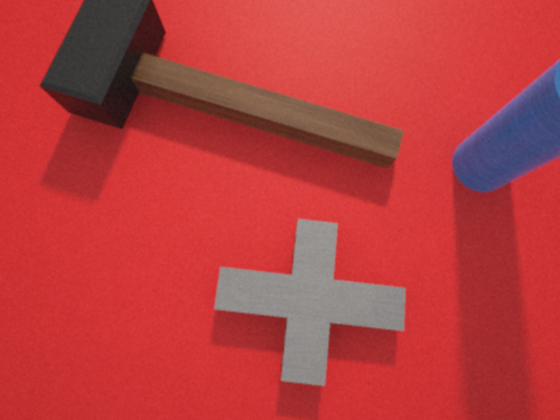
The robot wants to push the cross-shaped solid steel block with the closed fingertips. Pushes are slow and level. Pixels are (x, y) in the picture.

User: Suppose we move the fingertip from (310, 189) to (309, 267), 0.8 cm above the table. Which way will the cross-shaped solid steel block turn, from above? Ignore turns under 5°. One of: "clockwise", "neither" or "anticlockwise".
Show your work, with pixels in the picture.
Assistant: In the picture, it goes mostly down.
The center of mass is at (309, 298).
The push's line passes through the center of mass.
Pushing down, through the center of mass, slides it with almost no turn.
Answer: neither
